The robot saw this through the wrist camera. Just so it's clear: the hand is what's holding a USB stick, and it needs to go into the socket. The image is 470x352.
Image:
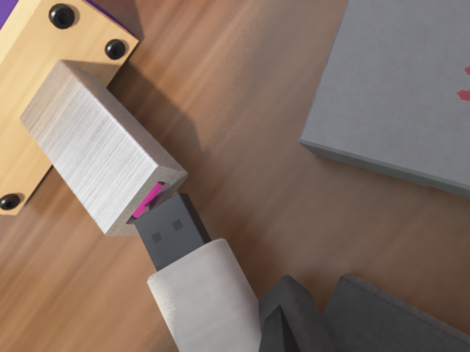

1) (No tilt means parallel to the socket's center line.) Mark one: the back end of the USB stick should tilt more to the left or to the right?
right

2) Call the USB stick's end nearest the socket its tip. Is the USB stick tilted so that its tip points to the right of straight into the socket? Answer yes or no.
yes

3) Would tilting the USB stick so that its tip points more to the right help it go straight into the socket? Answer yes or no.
no

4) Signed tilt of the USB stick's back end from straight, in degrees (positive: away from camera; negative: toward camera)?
+16°

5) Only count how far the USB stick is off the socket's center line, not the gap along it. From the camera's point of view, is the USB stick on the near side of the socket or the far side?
The near side.

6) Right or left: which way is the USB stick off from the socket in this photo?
It's off to the right.
